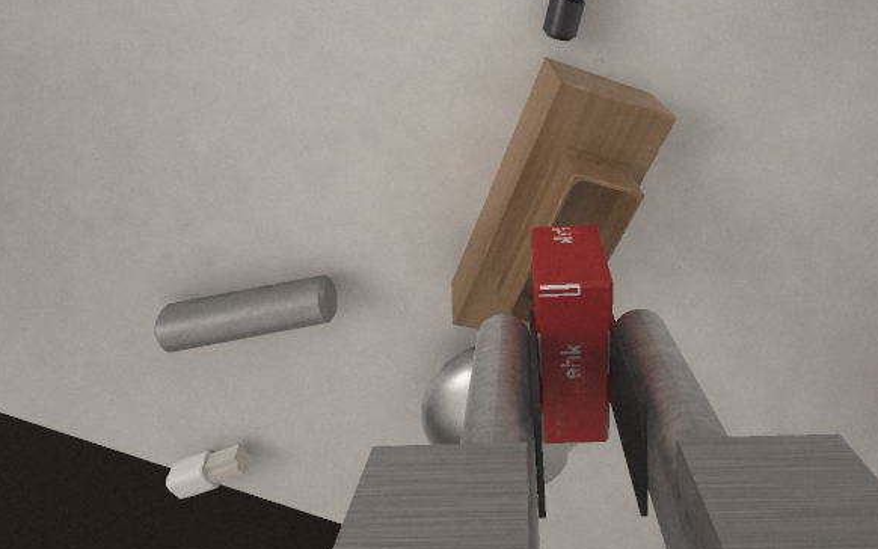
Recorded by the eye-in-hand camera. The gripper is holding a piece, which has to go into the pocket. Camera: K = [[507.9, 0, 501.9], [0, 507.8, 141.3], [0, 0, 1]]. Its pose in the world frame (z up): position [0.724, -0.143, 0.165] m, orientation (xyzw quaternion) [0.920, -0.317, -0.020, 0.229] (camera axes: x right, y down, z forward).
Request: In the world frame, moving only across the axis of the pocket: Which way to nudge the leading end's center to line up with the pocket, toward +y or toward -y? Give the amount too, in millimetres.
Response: -y, 6.9 mm
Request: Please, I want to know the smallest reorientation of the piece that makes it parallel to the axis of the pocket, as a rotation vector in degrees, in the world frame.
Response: [6, 5, 0]
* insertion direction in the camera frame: [-0.11, -0.43, 0.89]
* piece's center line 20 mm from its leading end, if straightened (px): (583, 362)
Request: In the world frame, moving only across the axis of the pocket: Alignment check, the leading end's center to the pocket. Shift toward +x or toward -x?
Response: +x
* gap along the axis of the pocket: 21.7 mm
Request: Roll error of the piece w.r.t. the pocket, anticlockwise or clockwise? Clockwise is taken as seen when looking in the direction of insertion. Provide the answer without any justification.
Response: anticlockwise
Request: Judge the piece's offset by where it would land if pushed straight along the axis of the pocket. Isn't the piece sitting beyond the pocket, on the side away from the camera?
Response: No
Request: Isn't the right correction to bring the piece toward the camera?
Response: No
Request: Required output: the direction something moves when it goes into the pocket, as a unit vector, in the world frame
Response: [0.00, 0.00, -1.00]
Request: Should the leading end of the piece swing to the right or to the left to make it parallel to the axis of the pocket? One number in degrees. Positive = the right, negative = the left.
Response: -6
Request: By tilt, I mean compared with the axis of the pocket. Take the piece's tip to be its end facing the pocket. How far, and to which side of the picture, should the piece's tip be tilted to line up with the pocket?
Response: 6° to the left
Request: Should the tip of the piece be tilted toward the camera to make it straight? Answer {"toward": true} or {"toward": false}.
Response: {"toward": true}
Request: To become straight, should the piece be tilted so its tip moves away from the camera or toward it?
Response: It should be tilted so its tip moves toward the camera.
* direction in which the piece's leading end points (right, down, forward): [0.02, -0.41, 0.91]
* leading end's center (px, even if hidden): (565, 302)
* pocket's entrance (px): (571, 260)
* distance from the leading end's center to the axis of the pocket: 7.8 mm
